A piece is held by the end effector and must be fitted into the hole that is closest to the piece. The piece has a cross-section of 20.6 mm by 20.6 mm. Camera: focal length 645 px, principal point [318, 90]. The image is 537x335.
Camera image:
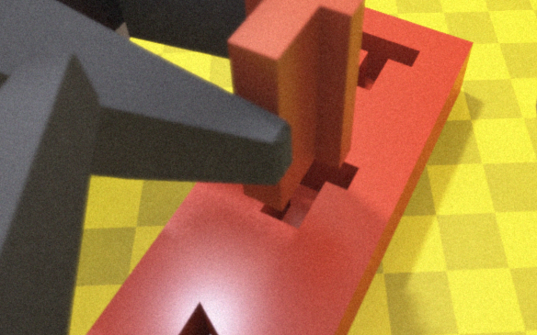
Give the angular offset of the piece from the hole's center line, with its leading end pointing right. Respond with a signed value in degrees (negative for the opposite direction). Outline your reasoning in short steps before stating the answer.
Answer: Leading end at [286, 166]
30 mm back along its center line: [284, 66]
If it were straight, that would be at [281, 71]
The difference has a component of 3.3 px right
At about 5.62 px/mm, that's 3.3 / 5.62 = 0.6 mm
Its tail end leans asin(0.6 / 30) = 1° that way, so its leading end points left
=> -1

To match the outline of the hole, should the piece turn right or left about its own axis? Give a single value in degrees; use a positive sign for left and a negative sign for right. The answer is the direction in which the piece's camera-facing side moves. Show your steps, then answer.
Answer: Across its leading end, its midline runs from [244, 148] to [330, 184]
Matched to the hole, that would run from [244, 148] to [330, 184]
So it's rolled about 0°
=> 0

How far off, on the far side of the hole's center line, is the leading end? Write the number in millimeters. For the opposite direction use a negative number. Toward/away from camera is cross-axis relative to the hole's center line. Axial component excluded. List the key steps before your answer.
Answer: Leading end at [286, 166], hole at [300, 184]
Gap along the axis ≈ 21.2 mm
Pushed straight in, it lands at [289, 216]
Its miss has a component of 31.6 px closer to the camera
Scale that way ≈ 3.58 px/mm
Offset = 31.6 / 3.58 = 8.8 mm
=> -8.8

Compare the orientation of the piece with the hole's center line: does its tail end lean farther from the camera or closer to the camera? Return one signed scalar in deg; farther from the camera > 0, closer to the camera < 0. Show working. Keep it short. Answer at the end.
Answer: If it were straight, the piece would be seen about 34° from end-on
It's seen about 36° from end-on
Its tail end leans 36 - 34 = 2° farther from the camera, so its leading end points closer to the camera
=> +2
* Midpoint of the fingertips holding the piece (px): [318, 103]
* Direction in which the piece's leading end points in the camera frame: [-0.02, 0.68, 0.73]
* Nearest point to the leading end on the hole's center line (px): [299, 132]
